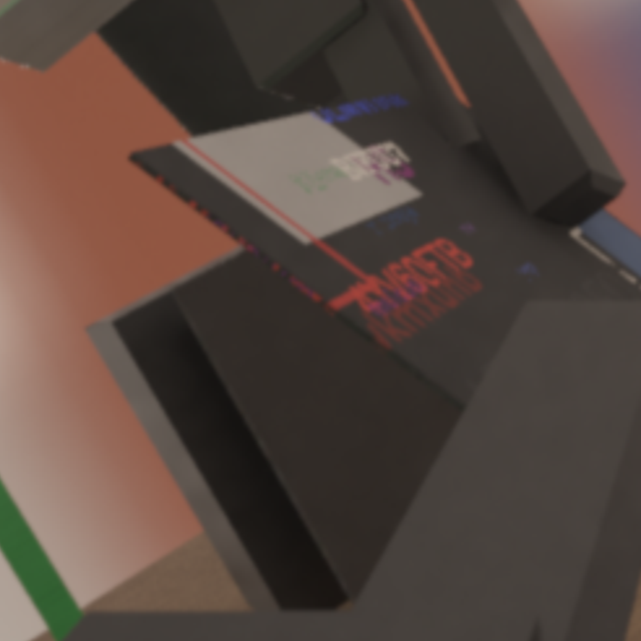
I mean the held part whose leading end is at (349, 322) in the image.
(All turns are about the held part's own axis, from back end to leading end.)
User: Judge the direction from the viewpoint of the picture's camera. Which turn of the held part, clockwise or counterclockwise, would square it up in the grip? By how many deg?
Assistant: 17 deg clockwise

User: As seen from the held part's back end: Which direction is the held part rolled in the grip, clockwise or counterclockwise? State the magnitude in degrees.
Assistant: 17 deg clockwise
